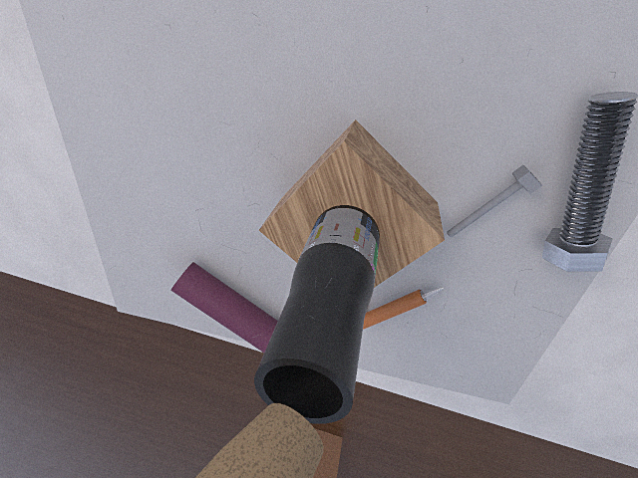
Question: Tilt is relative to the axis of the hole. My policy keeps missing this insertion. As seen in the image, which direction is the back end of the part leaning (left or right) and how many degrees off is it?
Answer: Left, 20 degrees
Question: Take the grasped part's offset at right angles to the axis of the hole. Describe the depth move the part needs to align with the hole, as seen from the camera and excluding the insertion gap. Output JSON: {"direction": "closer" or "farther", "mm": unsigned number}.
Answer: {"direction": "closer", "mm": 5.6}
